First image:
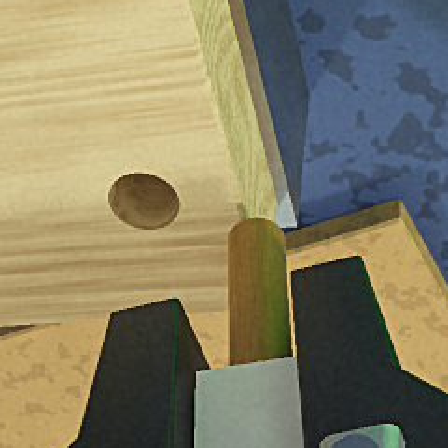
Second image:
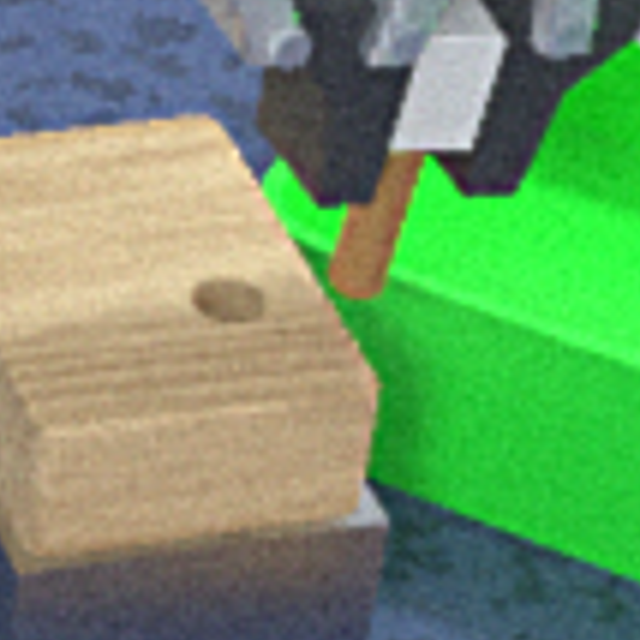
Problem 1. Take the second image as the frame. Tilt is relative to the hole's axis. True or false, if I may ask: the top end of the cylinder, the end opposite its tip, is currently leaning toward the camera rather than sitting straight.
False
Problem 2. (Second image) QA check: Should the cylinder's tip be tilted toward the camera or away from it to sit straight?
The tip should be tilted 2° away from the camera.
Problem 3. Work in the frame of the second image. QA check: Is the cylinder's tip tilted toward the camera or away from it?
The tip is tilted 2° toward the camera.
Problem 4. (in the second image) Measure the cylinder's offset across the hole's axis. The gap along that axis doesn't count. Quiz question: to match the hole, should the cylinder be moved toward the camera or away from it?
Toward it
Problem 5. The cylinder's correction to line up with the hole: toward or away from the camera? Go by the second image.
Toward
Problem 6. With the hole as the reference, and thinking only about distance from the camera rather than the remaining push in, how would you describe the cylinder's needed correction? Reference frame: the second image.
Closer to the camera
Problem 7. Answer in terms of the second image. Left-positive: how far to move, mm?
14 mm
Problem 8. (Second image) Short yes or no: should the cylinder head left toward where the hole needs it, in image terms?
Yes
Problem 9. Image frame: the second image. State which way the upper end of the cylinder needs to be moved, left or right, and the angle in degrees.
Left, 7 degrees
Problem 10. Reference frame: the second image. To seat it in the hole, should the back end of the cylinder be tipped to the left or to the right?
left
